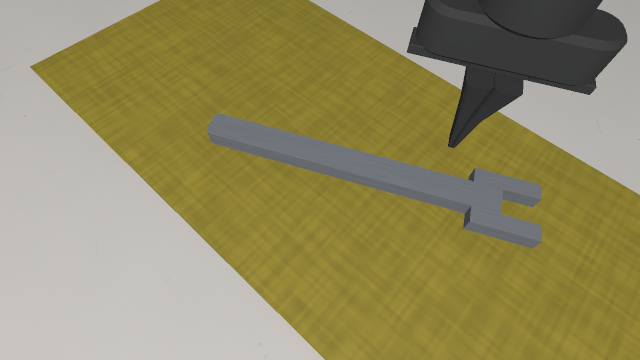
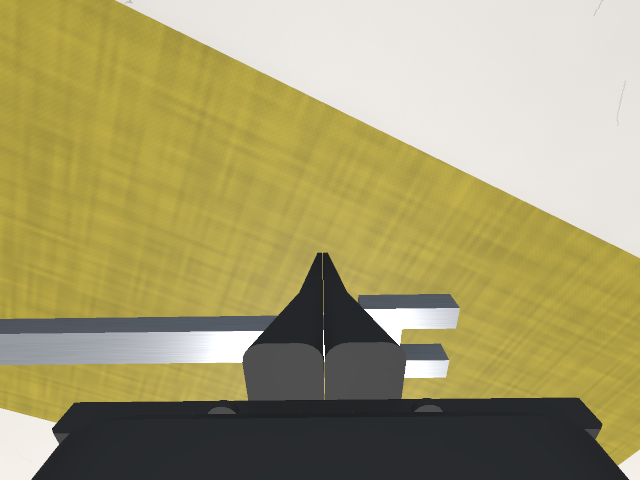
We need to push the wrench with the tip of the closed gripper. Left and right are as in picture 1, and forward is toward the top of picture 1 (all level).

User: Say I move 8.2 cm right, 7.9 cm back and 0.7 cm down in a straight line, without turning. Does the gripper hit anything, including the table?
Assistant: Yes
